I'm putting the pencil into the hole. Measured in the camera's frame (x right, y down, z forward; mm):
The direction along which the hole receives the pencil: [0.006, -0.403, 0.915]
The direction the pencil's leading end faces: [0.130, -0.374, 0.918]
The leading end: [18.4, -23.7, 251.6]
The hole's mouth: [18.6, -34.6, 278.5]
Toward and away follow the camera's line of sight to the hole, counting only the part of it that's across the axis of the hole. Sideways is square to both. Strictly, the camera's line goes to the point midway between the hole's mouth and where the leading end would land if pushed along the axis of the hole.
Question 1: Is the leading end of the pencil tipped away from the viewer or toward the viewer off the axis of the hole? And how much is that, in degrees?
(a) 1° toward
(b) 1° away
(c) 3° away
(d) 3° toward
c
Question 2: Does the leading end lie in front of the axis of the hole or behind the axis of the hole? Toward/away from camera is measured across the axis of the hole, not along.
in front
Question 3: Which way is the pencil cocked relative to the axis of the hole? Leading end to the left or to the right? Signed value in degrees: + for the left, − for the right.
-7
